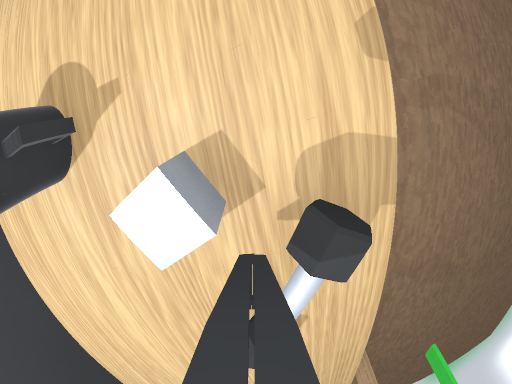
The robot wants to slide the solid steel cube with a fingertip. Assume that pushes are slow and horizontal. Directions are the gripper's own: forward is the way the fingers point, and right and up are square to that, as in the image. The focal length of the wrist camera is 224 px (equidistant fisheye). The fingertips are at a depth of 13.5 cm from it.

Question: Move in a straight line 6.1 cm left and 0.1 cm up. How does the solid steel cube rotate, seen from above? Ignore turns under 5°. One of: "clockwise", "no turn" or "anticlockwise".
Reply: clockwise

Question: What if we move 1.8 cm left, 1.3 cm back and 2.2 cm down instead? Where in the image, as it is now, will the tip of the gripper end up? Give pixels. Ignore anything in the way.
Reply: [223, 296]
